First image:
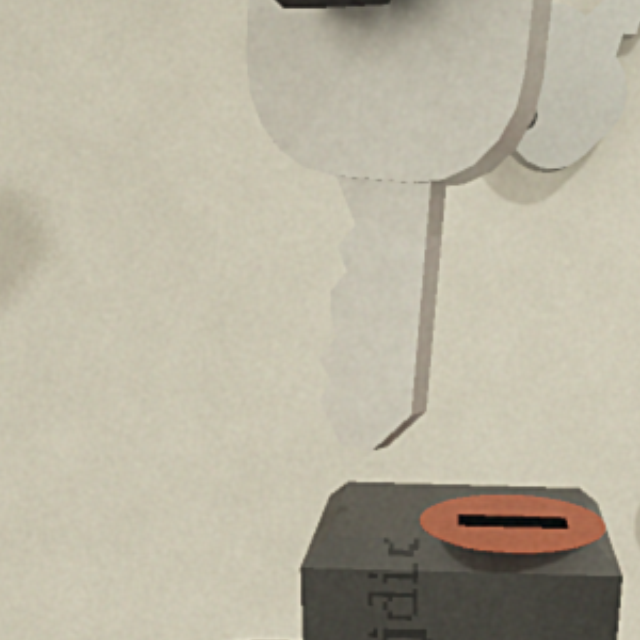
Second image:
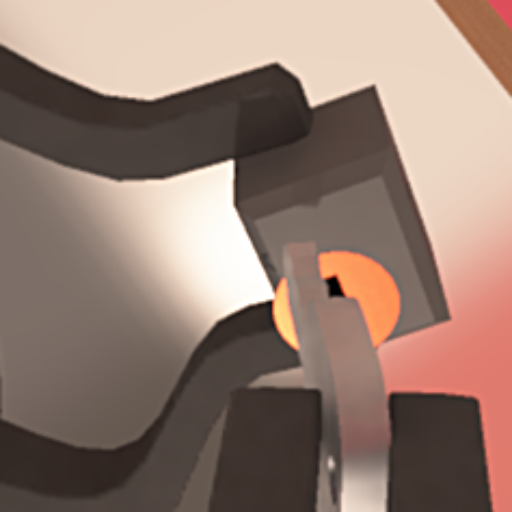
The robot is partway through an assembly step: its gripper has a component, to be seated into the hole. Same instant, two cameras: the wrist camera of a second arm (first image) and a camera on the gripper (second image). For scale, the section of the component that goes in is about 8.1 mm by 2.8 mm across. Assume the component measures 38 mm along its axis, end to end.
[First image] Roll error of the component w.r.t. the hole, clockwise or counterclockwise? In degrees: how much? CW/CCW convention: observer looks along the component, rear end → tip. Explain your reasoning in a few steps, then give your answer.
Across its tip, its midline runs from (349, 443) to (379, 448)
Matched to the hole, that would run from (348, 444) to (381, 448)
So it's rolled about 21° clockwise
Answer: clockwise, 21 degrees
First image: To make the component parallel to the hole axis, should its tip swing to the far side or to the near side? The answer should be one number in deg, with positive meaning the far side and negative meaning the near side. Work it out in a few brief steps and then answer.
If it were straight, the component would be seen about 76° from end-on
It's seen about 80° from end-on
Its rear end leans 80 - 76 = 4° to the far side, so its tip points to the near side
Answer: 4
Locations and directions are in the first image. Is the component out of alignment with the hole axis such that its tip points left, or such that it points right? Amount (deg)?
left, 4 degrees
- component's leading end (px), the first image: (364, 446)
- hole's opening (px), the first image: (512, 522)
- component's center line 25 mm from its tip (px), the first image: (391, 70)
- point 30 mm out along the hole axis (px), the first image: (532, 83)
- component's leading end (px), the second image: (296, 254)
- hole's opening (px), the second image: (336, 307)
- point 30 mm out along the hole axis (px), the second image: (357, 483)
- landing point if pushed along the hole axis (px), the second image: (294, 227)
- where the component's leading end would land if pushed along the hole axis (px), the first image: (365, 521)
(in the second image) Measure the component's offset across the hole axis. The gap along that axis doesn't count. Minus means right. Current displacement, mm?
3.7 mm
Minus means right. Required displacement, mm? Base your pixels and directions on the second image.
-3.7 mm
